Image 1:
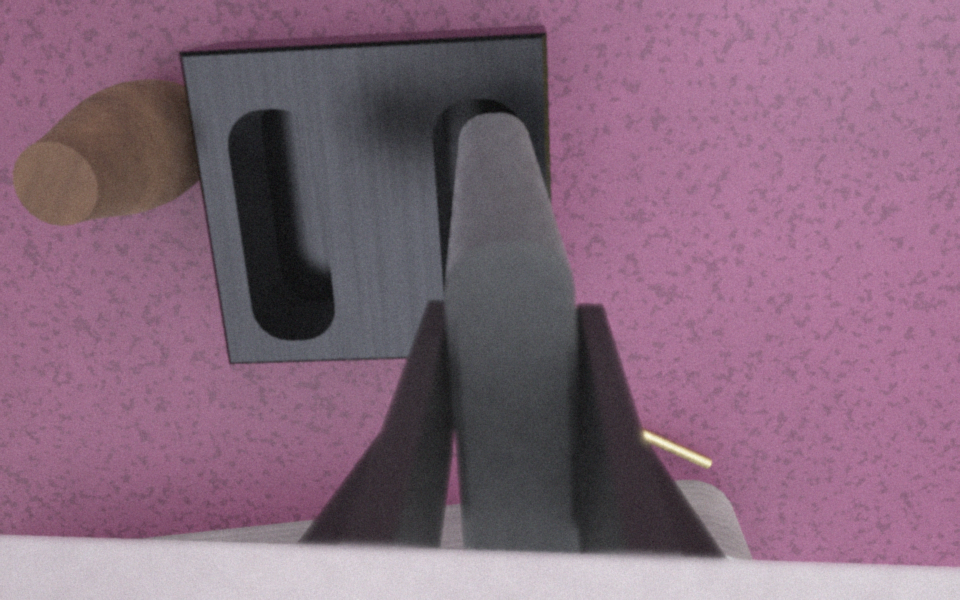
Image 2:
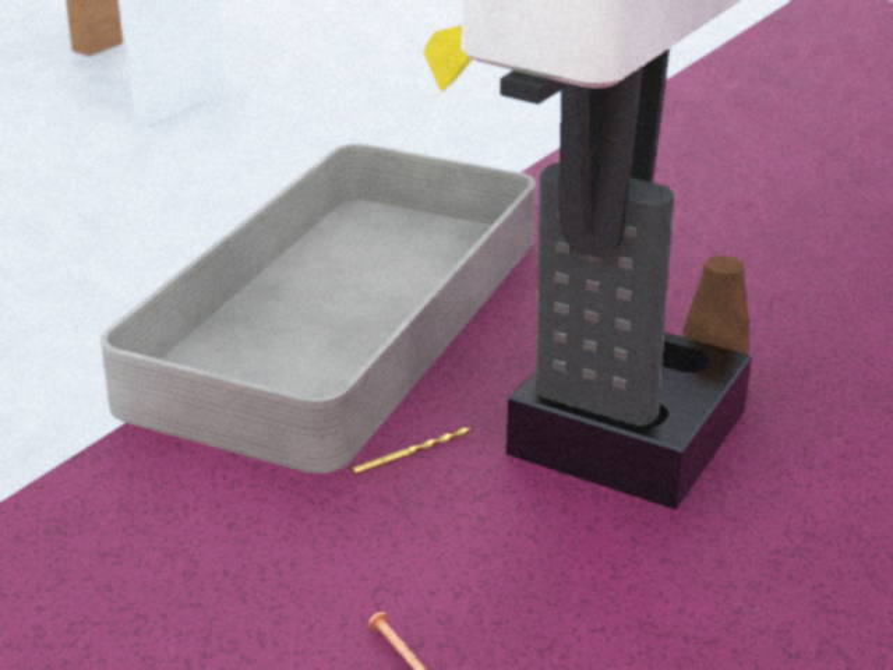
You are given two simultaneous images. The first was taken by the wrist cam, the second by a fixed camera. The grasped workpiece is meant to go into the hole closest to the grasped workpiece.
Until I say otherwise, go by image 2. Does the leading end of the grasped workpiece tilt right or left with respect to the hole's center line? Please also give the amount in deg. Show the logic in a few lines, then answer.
Leading end at (596, 403)
50 mm back along its center line: (601, 284)
If it were straight, that would be at (605, 281)
The difference has a component of 3.3 px left
At about 2.94 px/mm, that's 3.3 / 2.94 = 1.1 mm
Its tail end leans asin(1.1 / 50) = 1° that way, so its leading end points right
So: right, 1 deg
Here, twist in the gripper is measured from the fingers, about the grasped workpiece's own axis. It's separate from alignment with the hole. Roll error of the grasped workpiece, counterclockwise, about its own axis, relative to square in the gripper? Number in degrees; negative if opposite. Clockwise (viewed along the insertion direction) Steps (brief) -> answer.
Across its leading end, its midline runs from (541, 387) to (652, 419)
Square in the fingers, that would run from (543, 385) to (651, 421)
So it's rolled about 4° counterclockwise
So: 4
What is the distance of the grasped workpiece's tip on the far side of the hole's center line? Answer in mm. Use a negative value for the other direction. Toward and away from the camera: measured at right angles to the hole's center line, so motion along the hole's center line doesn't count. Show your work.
Image 2: leading end at (596, 403), hole at (601, 400)
Image 1: leading end at (498, 224), hole at (482, 222)
Let g be the gap along the axis, d the offset away from image 2's camera, and s the offset to the right in image 2
s ≈ -1.7 mm
In image 2 it looks -1.1 mm out along the axis: 0.84 g + 0.55 d = -1.1
In image 1 it looks 3.3 mm across the axis (right is positive): -0.83 d - 0.55 s = 3.3
Solving: g = 0.6 mm, d = -2.8 mm
So: -2.8
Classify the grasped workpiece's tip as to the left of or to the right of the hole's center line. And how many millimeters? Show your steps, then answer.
Leading end at (596, 403), hole at (601, 400)
Gap along the axis ≈ 0.5 mm
Pushed straight in, it lands at (596, 404)
Its miss has a component of 4.8 px left
Scale that way ≈ 2.78 px/mm
Offset = 4.8 / 2.78 = 1.7 mm
So: left, 1.7 mm
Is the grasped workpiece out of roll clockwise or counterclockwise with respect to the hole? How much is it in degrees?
0 deg
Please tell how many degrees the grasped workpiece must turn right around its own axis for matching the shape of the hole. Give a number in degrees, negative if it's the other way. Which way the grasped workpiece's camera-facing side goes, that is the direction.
0
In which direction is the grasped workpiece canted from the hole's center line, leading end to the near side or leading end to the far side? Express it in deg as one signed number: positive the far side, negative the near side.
3
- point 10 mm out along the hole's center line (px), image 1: (480, 235)
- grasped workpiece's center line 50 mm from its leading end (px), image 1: (506, 312)
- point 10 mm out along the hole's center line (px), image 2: (603, 377)
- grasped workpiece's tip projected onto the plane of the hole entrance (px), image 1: (498, 224)
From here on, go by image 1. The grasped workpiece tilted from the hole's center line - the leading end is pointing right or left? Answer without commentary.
left
